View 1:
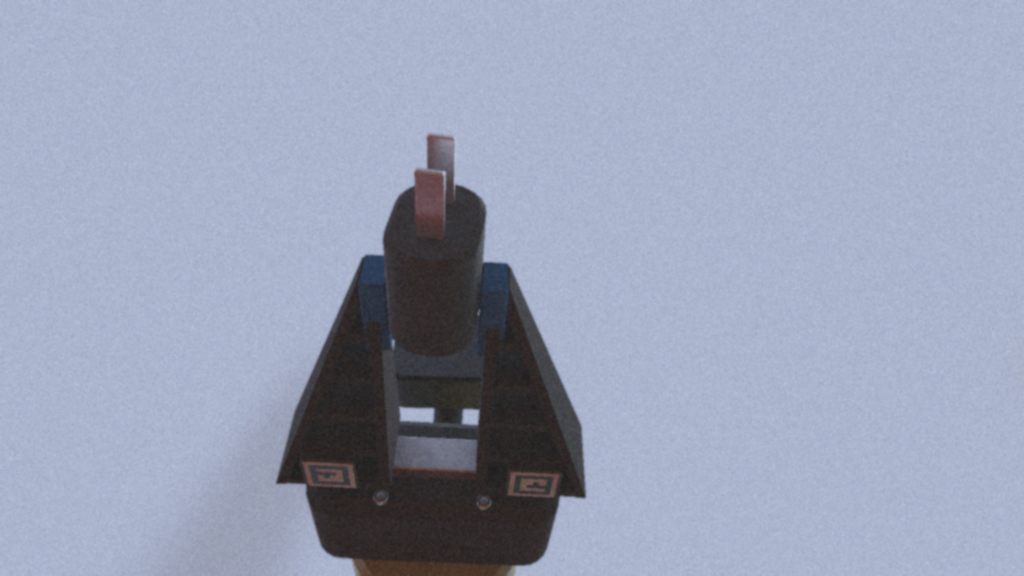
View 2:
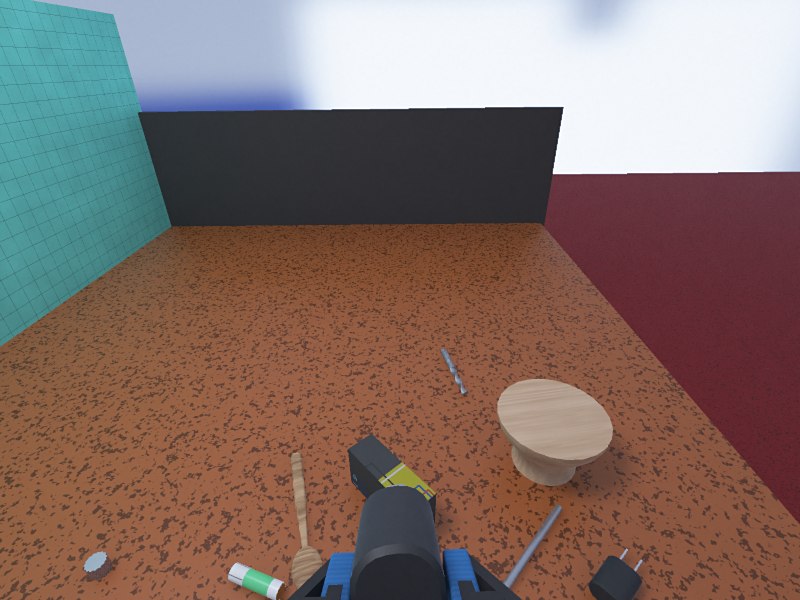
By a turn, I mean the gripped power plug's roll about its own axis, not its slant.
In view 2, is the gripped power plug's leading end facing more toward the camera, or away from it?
away

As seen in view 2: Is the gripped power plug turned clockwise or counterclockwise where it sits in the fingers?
counterclockwise
